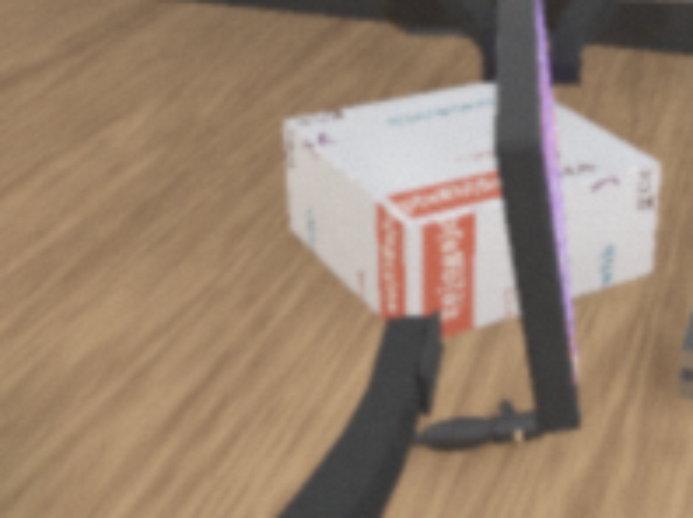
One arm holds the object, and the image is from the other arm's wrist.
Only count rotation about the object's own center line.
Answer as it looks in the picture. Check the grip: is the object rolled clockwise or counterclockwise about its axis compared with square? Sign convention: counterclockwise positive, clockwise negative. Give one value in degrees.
9
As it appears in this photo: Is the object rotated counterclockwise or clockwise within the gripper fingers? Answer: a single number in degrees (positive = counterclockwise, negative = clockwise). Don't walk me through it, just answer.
9
